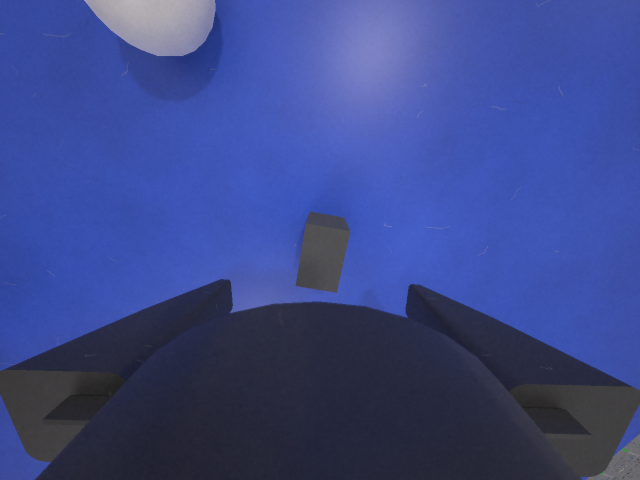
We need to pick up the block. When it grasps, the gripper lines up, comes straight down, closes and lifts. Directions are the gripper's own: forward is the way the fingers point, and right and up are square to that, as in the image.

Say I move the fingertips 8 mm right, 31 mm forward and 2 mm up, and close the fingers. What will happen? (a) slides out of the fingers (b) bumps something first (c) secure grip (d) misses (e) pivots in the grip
c

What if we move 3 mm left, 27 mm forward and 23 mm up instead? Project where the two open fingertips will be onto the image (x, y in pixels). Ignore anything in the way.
(241, 229) and (389, 232)

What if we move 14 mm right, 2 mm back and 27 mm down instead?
(265, 348) and (432, 352)

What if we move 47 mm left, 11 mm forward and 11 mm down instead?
(147, 300) and (302, 304)

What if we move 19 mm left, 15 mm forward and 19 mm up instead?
(200, 241) and (361, 246)

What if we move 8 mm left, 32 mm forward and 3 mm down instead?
(238, 270) and (373, 274)

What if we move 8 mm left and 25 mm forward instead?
(234, 271) and (377, 274)

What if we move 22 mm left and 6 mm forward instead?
(188, 286) and (354, 291)

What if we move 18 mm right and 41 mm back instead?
(244, 367) and (521, 375)
